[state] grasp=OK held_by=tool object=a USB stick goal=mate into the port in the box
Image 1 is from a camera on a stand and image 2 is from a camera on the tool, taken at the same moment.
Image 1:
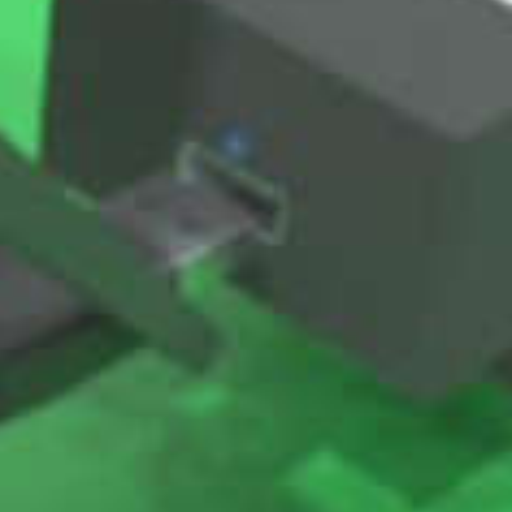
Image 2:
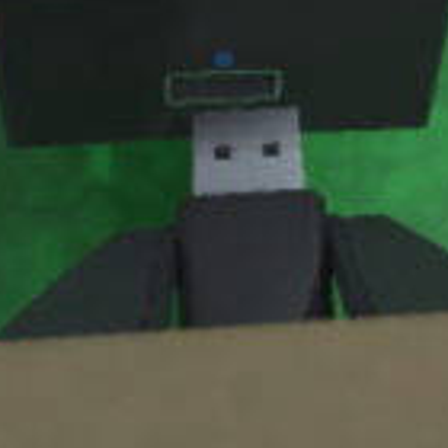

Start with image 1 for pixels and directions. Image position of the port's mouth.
[230, 192]
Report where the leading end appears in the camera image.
[207, 212]
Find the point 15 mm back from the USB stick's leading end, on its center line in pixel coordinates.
[98, 274]
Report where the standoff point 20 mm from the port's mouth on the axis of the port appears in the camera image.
[89, 273]
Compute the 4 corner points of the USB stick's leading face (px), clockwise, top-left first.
[162, 167], [256, 218], [253, 258], [160, 207]
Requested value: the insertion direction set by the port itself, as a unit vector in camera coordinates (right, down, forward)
[0.68, -0.48, 0.55]
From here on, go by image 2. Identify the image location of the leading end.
[245, 120]
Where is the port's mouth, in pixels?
[223, 86]
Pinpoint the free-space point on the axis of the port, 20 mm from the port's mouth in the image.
[234, 234]
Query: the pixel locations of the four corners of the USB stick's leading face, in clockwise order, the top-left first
[190, 112], [298, 105], [298, 128], [193, 135]
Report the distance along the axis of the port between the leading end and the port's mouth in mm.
6 mm
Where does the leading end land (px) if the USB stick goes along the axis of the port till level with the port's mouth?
[241, 77]
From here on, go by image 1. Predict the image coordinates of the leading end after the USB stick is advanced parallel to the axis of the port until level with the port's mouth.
[249, 188]
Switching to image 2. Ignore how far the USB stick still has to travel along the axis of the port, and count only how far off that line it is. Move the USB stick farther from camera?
Yes
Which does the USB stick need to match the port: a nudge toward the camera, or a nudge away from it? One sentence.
It needs a nudge away from the camera.
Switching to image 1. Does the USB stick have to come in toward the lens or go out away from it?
out
